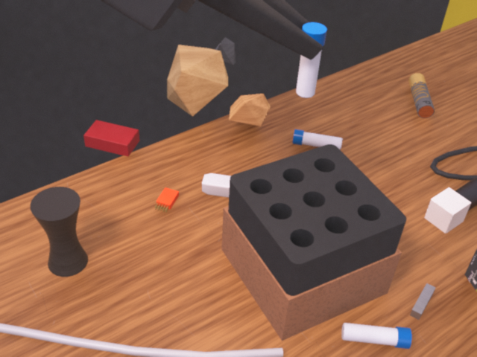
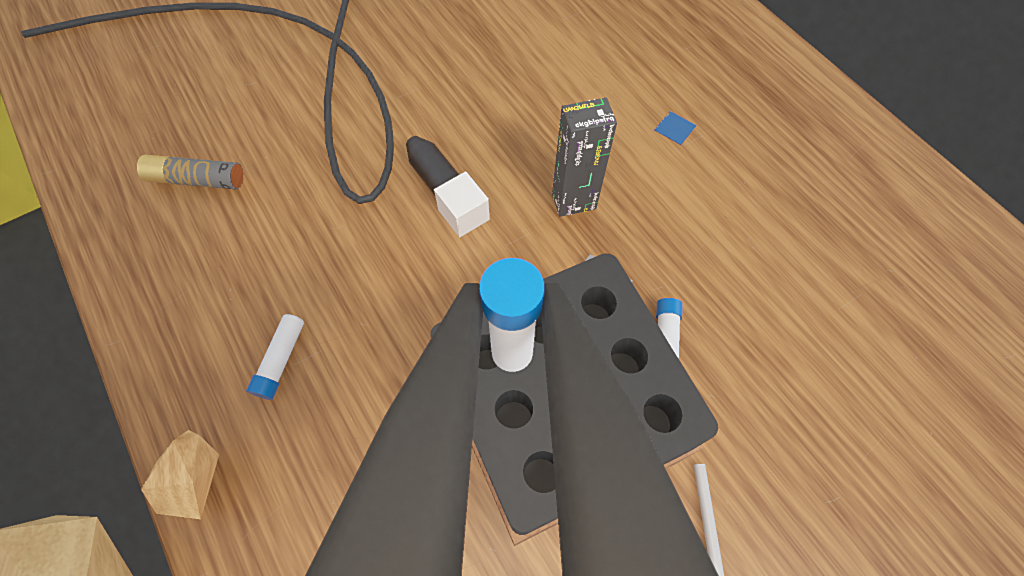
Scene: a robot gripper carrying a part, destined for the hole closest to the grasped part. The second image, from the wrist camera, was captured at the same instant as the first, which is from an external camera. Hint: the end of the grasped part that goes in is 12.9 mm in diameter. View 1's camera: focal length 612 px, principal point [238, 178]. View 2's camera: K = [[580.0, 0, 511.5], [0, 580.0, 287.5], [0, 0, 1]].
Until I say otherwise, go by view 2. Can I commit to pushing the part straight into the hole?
Yes. It's lined up and straight, so guide it straight in.
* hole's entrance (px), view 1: [293, 175]
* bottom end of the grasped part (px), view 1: [305, 93]
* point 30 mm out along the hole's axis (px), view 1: [297, 145]
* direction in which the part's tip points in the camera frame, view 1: [-0.05, 0.74, 0.67]
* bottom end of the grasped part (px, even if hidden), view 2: [512, 352]
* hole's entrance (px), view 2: [513, 409]
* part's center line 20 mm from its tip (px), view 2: [512, 330]
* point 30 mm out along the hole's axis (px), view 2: [514, 391]
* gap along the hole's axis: 76 mm
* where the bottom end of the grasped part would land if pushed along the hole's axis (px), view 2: [512, 408]
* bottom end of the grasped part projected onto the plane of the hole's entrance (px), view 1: [293, 174]
